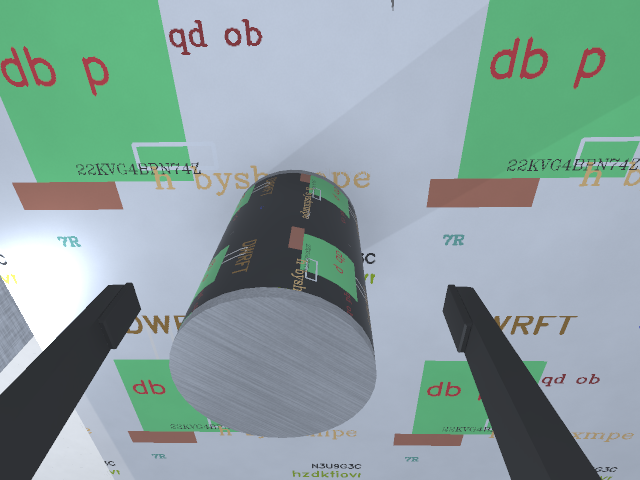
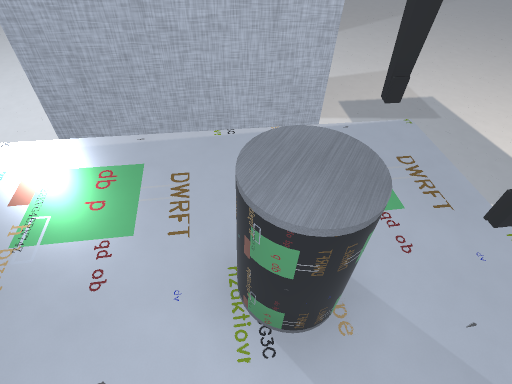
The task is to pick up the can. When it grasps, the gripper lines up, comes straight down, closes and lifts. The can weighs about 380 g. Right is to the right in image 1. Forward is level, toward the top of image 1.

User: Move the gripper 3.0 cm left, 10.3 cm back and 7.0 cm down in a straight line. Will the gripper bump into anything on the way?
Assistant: Yes
